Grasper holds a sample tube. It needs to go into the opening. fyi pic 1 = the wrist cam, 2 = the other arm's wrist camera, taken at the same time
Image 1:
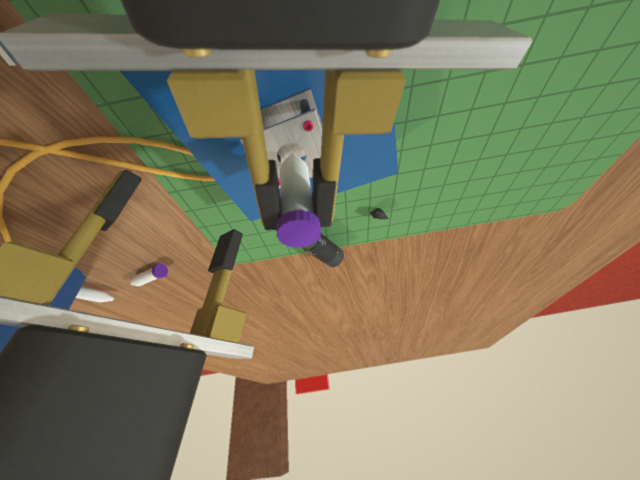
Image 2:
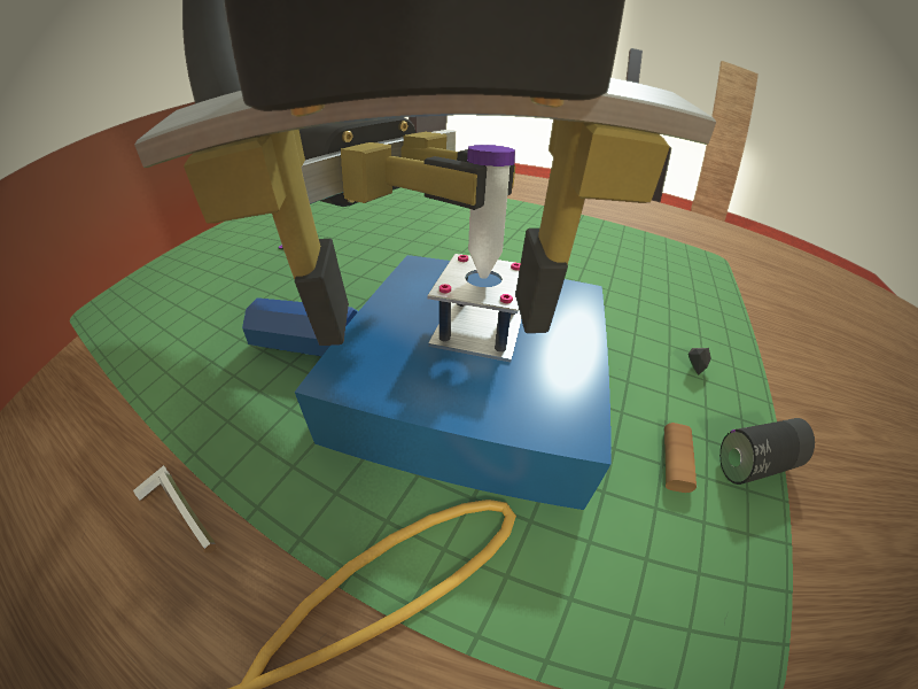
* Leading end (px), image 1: [292, 155]

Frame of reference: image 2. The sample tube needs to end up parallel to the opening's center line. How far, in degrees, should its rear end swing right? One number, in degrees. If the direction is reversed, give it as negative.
0.0
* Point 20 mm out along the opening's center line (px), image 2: [486, 233]
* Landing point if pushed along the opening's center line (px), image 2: [483, 276]
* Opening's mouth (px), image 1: [291, 156]
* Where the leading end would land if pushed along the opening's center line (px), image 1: [292, 155]
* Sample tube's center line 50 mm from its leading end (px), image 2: [491, 157]
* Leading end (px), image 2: [483, 276]
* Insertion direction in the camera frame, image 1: [-0.10, -0.78, 0.62]
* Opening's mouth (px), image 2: [483, 277]
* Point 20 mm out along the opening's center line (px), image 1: [293, 180]
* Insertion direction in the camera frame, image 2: [-0.03, 0.77, 0.63]
